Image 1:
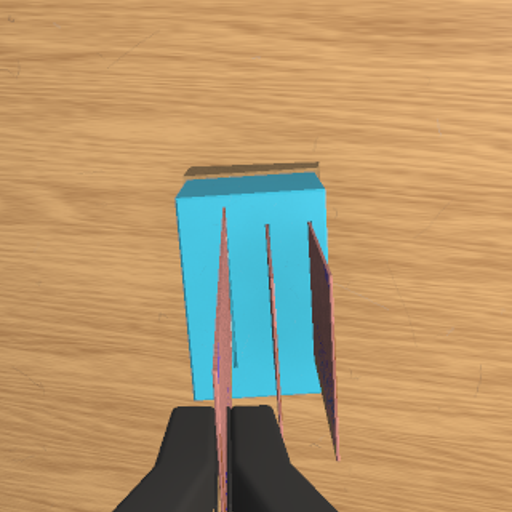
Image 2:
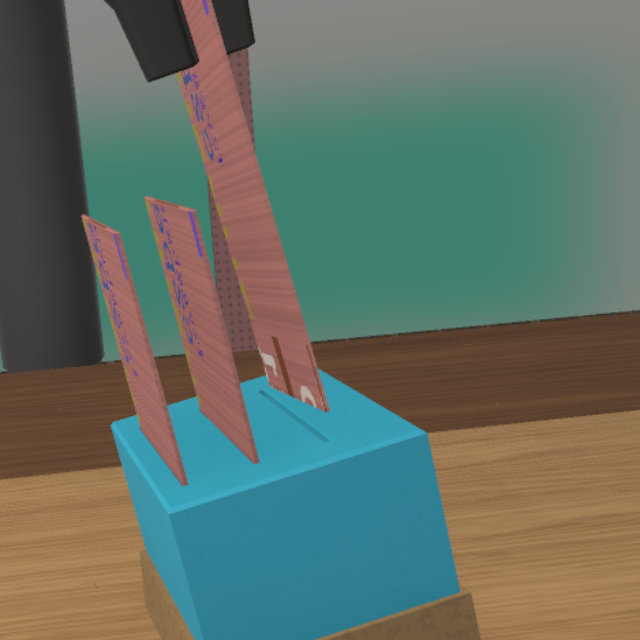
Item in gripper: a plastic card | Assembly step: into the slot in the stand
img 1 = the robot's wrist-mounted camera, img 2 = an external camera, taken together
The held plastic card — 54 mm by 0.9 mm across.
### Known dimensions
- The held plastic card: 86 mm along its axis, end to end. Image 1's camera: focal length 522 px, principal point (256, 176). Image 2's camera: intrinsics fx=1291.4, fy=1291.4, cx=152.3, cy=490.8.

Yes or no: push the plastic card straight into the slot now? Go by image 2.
No. Swing the plastic card's rear end 3° right and 6° to the near side, pivoting on its tip. Shift the plastic card 2.0 mm left and 9.7 mm to the far side. Then guide it straight in.
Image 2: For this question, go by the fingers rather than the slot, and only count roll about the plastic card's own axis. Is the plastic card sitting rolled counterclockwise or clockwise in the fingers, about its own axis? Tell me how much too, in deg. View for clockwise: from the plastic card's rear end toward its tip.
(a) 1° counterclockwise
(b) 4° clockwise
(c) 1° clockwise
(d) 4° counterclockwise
d
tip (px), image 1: (227, 279)
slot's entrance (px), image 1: (229, 299)
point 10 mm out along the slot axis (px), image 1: (228, 311)
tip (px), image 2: (297, 398)
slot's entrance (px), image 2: (291, 413)
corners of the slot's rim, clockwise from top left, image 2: (259, 391), (264, 389), (329, 438), (323, 440)
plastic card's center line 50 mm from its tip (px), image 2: (229, 167)
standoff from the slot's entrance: 5.6 mm
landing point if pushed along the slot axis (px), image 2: (303, 422)
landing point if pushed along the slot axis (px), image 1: (228, 273)
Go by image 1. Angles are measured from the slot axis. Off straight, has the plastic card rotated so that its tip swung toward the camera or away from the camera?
Toward the camera
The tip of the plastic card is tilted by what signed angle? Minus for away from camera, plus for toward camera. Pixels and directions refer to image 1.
+6°
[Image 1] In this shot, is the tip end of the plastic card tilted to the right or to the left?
It's tilted to the left.
